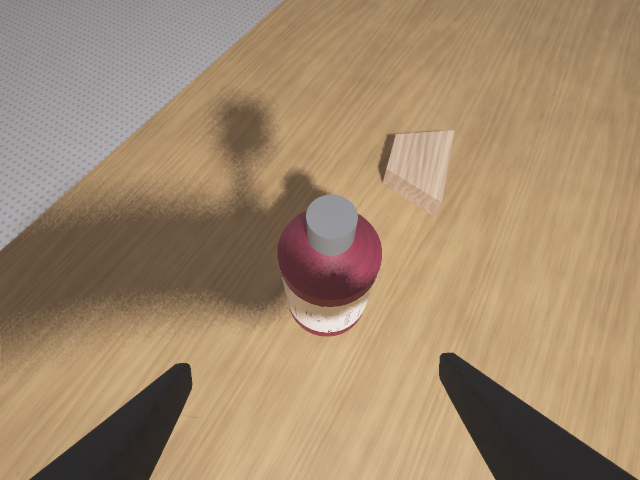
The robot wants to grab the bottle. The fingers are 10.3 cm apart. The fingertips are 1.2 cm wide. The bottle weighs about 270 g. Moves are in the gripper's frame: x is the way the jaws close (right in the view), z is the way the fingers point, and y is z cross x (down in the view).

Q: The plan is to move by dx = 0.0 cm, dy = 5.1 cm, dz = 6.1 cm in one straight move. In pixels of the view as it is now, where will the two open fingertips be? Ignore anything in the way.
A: [232, 392] and [400, 386]

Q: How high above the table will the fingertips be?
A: 6.2 cm

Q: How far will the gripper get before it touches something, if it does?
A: All the way
